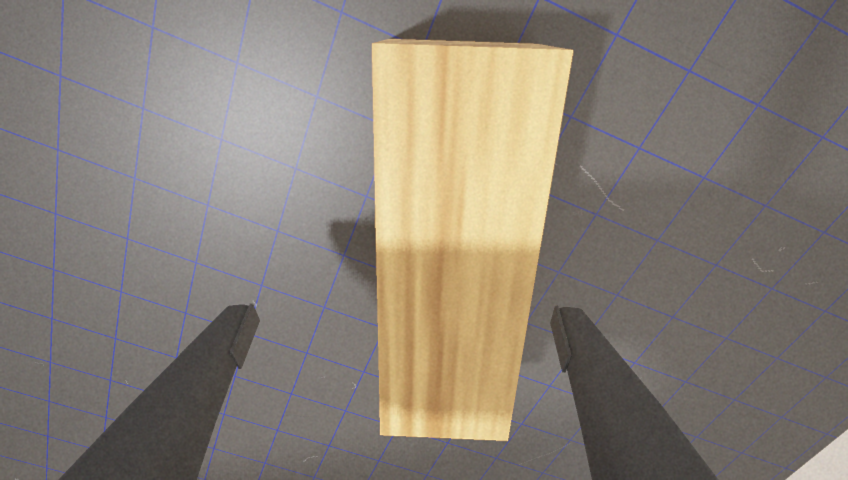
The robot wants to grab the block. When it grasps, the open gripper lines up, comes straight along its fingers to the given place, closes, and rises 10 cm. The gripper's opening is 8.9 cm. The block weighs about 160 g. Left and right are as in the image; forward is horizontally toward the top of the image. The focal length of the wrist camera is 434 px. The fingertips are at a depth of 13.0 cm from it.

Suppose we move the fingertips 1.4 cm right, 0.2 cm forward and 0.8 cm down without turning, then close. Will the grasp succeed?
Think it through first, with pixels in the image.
Open fingertips: (308, 292) and (593, 294)
Their height above the table: 4.0 cm
Way in: clear.
The fingers overlap it by 0.2 cm from their tips.
Width at the pads: 4.7 cm
Once gripped, the pads press on it about 5° from head-on.
Weight: about 160 g
Center of mass: (452, 254)
The pads can hold that.
Answer: Yes
